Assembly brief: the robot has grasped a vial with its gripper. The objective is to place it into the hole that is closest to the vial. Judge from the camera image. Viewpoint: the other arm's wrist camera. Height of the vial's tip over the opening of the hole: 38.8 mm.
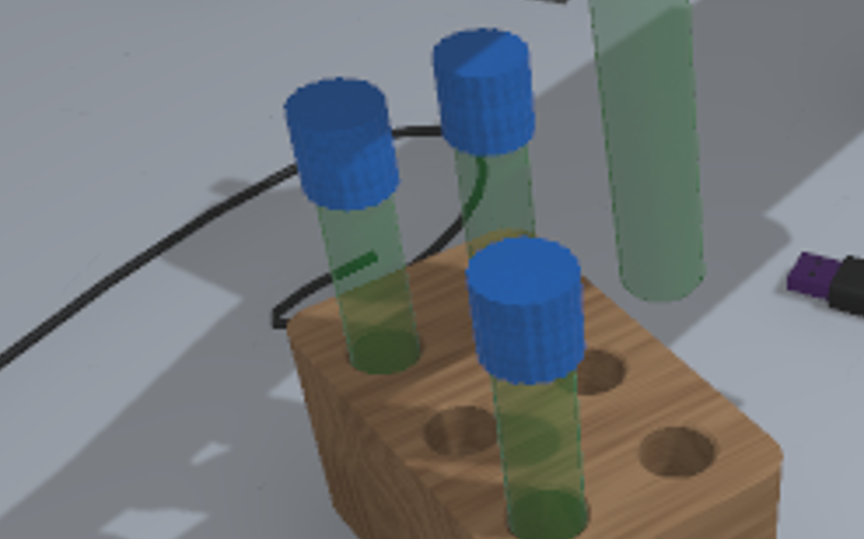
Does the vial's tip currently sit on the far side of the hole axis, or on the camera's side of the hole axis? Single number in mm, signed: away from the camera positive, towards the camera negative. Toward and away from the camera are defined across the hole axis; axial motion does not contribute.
-2
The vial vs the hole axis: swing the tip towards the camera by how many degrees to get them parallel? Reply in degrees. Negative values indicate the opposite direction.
1.8
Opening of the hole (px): [676, 449]
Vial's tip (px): [662, 278]
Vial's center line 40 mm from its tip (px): [642, 40]
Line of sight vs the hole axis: 48.5°
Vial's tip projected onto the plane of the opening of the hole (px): [663, 457]
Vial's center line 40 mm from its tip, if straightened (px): [661, 35]
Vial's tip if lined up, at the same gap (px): [676, 270]
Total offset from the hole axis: 3 mm
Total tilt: 4.2°
